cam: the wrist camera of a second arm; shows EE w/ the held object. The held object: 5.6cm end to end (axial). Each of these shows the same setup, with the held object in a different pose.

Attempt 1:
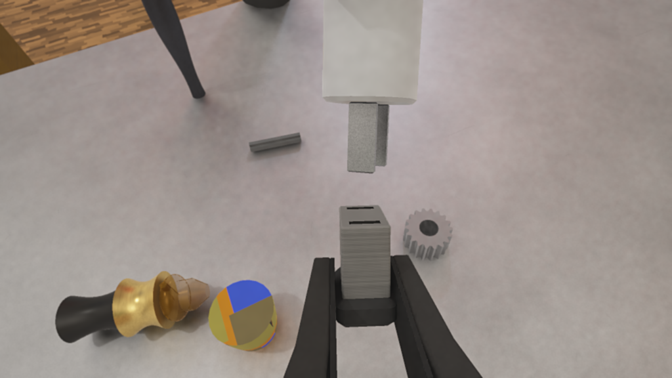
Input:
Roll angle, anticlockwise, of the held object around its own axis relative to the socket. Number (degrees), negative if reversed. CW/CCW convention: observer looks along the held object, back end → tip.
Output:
-21
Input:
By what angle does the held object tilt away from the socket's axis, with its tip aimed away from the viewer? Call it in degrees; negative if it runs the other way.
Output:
0
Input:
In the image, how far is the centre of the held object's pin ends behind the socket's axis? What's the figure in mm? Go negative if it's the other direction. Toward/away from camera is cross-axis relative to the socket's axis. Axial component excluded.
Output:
4
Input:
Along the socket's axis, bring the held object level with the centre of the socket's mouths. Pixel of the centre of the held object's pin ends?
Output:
x=368, y=210
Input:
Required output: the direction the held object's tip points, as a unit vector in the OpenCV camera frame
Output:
[-0.03, 0.98, 0.20]

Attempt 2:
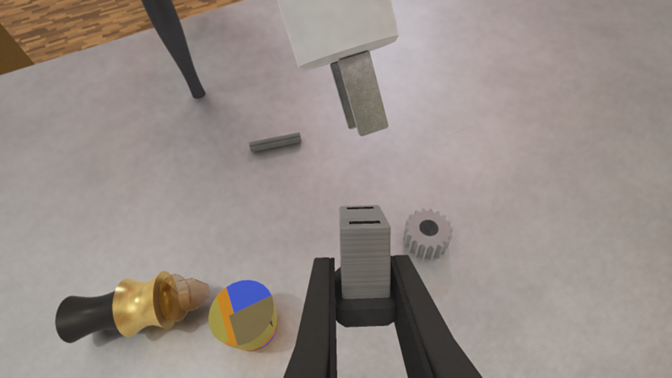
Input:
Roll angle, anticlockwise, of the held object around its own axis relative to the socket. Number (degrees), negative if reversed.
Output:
7
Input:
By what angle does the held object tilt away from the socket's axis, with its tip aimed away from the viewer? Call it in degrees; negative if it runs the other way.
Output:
8
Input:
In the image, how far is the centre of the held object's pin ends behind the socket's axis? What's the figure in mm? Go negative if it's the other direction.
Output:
-2
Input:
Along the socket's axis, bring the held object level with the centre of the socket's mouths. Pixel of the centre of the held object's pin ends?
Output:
x=367, y=216
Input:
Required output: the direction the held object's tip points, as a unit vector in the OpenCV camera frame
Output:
[0.28, 0.91, 0.30]

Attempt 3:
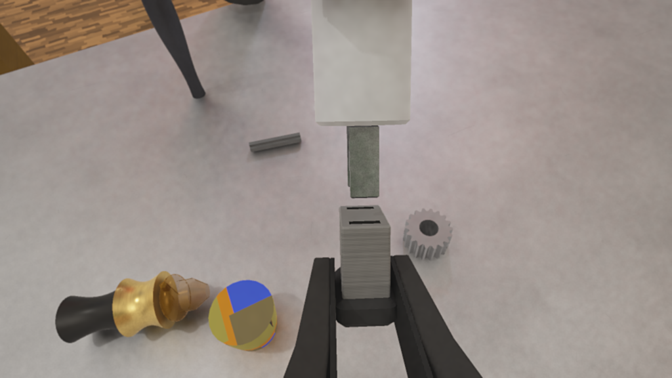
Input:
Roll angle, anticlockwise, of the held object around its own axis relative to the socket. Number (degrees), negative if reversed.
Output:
0
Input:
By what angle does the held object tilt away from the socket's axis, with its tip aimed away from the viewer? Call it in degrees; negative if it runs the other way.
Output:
0
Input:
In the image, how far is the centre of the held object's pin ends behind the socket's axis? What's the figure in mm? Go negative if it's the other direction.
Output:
0
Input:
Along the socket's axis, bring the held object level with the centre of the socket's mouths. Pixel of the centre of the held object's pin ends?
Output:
x=362, y=214
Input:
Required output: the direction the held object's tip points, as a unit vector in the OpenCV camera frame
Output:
[0.02, 0.98, 0.19]

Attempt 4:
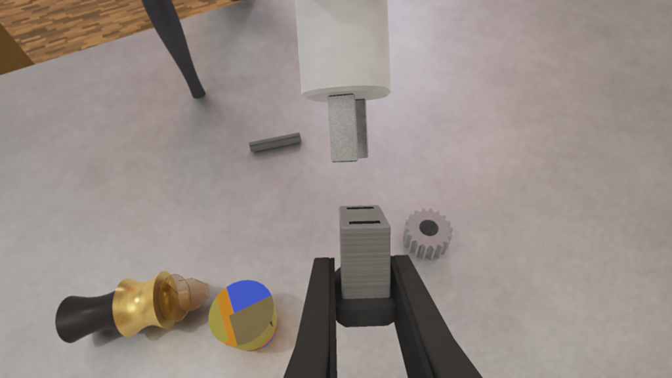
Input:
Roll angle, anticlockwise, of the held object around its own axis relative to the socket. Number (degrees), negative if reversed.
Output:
-17
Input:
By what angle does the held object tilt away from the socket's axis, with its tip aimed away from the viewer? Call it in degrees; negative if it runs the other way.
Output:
-3
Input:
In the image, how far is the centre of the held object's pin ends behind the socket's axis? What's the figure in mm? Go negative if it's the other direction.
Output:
8
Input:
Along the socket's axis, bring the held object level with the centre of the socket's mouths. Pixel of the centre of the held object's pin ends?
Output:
x=352, y=206
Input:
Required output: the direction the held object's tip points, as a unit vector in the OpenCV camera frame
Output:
[0.06, 0.99, 0.13]

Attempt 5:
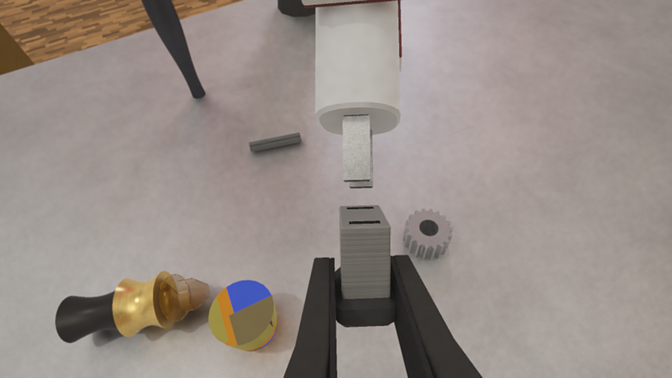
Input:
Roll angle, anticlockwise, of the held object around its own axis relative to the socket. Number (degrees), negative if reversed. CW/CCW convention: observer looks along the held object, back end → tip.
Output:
-9
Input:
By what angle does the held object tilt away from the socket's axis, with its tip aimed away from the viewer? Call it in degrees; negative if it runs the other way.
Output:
-18
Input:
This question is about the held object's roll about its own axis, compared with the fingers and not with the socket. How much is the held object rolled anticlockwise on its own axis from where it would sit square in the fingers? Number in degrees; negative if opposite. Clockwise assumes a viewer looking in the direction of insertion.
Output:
0
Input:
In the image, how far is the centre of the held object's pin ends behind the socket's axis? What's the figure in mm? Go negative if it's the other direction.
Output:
3
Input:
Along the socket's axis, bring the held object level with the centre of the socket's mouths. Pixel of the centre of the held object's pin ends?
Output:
x=359, y=211
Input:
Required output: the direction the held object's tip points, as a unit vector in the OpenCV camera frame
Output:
[0.00, 0.99, -0.12]
